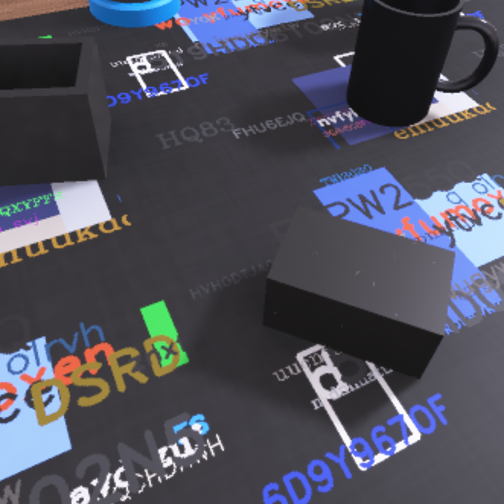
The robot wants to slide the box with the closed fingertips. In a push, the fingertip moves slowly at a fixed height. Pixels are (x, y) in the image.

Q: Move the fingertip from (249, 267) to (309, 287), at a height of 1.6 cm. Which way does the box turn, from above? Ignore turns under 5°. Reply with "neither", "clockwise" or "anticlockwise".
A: neither
